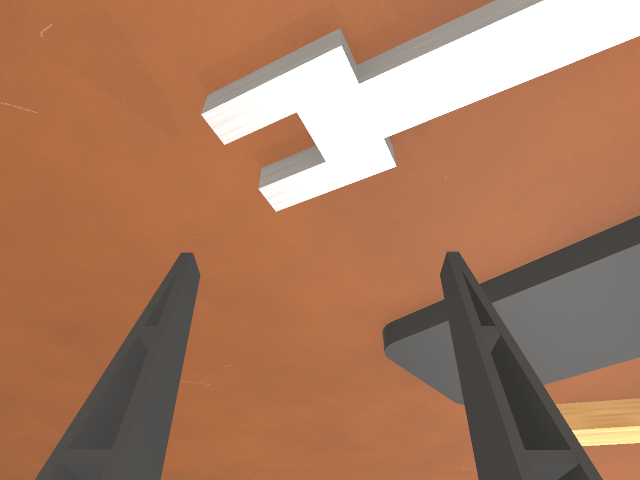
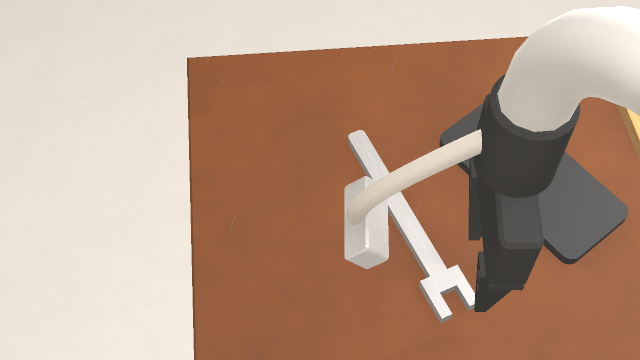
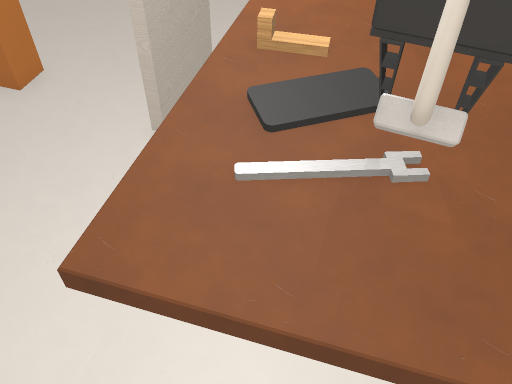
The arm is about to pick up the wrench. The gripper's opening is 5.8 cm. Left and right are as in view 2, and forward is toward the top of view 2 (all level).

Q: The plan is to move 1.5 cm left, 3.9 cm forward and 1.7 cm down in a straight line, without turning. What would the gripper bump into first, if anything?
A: Nothing
